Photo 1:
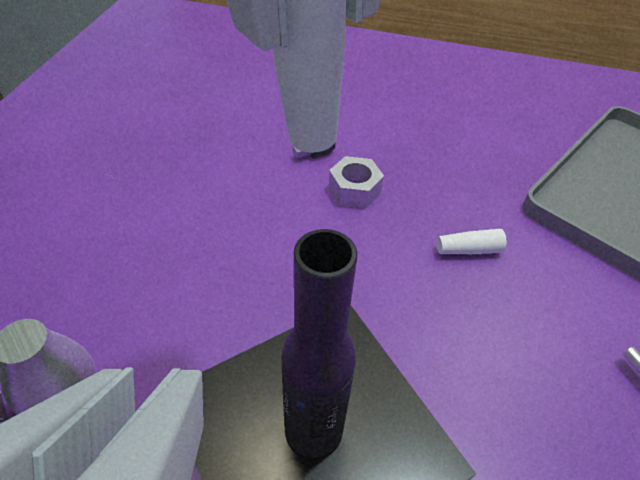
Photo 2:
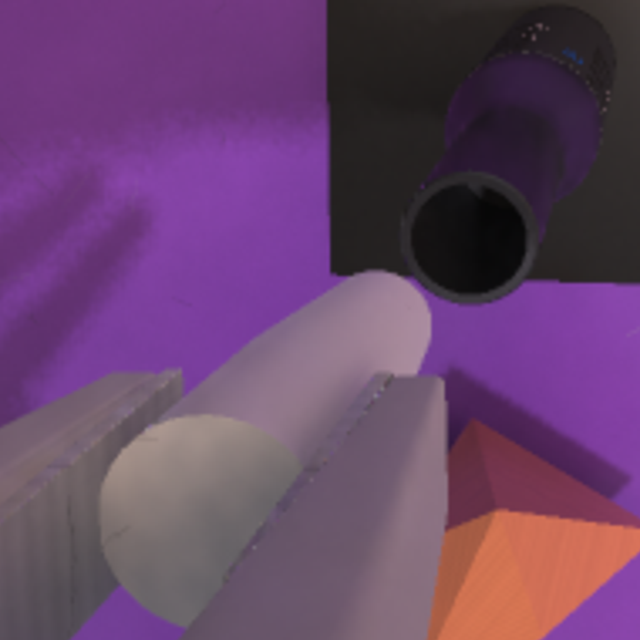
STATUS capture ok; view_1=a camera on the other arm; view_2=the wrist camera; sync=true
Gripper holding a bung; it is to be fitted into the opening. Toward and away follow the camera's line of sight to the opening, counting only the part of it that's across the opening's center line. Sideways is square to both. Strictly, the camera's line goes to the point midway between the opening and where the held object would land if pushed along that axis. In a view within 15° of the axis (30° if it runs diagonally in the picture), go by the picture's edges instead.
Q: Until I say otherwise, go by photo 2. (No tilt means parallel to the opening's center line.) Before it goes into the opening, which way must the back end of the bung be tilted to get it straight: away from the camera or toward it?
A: The back end must be tilted 2° away from the camera.
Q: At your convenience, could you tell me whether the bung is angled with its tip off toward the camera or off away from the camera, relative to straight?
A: Away
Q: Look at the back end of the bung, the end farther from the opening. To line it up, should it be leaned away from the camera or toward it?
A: Away
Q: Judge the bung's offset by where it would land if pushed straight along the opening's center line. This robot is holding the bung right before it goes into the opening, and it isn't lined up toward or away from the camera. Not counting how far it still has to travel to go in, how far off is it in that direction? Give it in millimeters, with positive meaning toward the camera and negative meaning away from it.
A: +2.1 mm
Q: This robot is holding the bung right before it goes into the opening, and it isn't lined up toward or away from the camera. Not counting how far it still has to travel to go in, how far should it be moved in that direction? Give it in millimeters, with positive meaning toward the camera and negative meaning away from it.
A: -2.1 mm
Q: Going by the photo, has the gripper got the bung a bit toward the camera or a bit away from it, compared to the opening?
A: A bit toward the camera, 2.1 mm.
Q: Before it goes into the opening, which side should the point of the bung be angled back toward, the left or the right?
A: It should be angled back toward the left.
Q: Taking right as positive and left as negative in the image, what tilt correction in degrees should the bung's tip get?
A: -4°
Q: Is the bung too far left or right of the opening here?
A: left
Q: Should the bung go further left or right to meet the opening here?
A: right
